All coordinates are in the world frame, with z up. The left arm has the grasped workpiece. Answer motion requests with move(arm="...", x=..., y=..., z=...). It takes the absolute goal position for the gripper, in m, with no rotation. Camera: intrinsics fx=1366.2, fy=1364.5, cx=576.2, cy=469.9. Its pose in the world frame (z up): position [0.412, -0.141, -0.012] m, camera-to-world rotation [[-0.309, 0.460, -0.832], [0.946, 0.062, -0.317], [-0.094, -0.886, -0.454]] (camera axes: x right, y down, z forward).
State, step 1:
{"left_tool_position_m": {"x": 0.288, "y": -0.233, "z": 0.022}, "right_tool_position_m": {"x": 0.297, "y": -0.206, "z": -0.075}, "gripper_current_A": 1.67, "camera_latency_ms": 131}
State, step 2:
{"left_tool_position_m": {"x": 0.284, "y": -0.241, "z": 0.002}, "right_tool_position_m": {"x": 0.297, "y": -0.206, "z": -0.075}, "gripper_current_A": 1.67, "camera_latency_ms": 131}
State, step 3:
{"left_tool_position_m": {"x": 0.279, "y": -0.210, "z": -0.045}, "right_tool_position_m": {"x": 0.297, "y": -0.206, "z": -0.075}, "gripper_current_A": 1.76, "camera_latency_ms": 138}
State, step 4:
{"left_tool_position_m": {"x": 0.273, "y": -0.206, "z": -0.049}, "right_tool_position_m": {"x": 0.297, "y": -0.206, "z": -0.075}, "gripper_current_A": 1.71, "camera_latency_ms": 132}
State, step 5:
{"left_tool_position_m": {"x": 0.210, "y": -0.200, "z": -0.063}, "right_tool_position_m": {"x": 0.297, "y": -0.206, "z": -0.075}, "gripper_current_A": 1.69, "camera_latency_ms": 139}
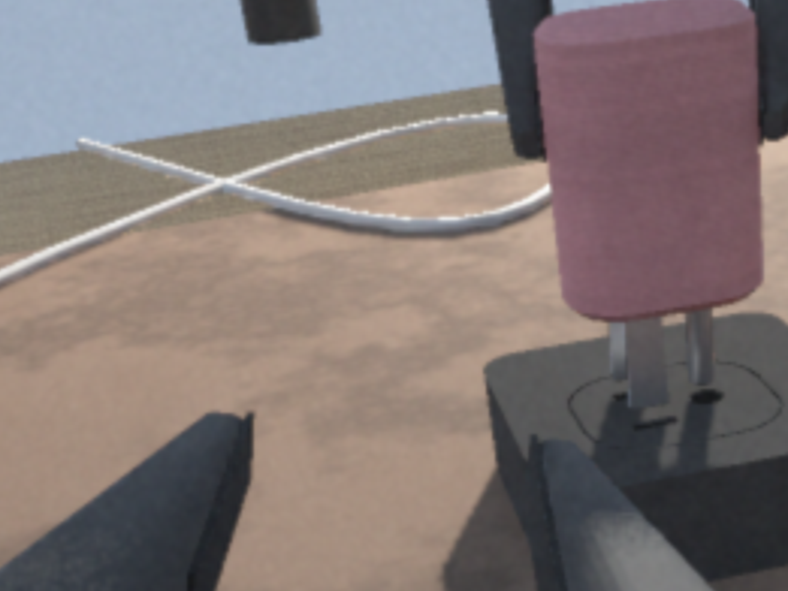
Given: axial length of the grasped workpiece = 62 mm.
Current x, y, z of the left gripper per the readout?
{"x": 0.210, "y": -0.200, "z": -0.063}

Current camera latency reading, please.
139 ms

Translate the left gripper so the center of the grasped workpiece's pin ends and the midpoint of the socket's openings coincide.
move(arm="left", x=0.212, y=-0.199, z=-0.065)

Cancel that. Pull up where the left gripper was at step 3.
{"x": 0.279, "y": -0.210, "z": -0.045}
